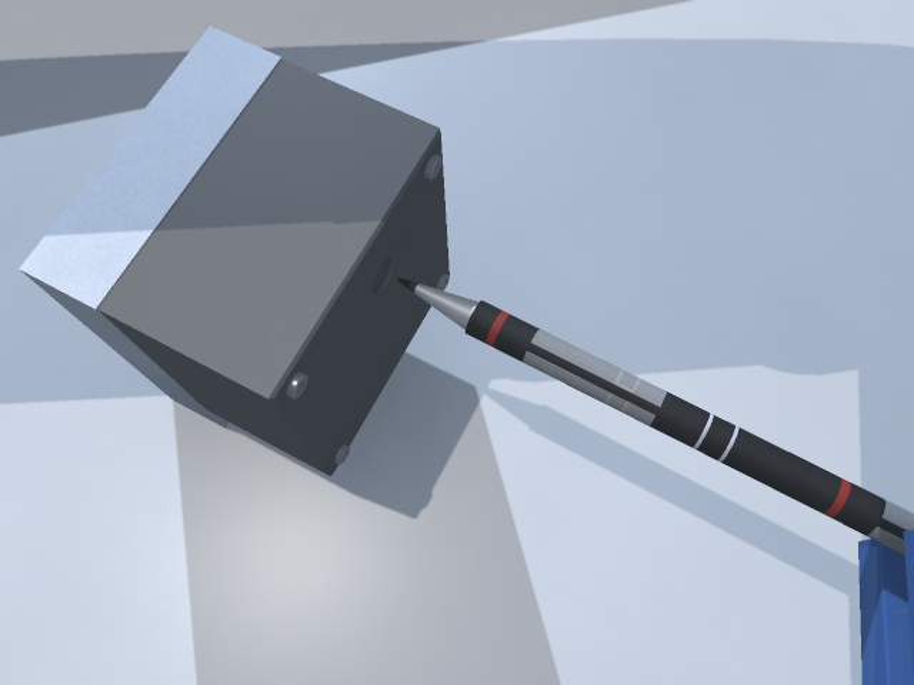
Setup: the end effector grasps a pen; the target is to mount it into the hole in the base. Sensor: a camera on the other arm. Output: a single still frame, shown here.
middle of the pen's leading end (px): (398, 279)
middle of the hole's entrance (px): (383, 276)
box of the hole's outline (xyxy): [373, 258, 393, 294]
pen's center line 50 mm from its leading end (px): (612, 386)
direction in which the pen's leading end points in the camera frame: [-0.88, -0.45, 0.19]
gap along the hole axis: 0.19 cm
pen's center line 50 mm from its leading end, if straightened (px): (614, 382)
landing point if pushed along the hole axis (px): (390, 275)

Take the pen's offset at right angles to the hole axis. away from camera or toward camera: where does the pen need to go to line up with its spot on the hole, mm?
toward camera, 4.3 mm

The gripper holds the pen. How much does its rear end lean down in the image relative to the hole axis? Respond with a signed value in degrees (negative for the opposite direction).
+1

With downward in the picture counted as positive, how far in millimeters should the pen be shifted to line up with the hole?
+0.8 mm
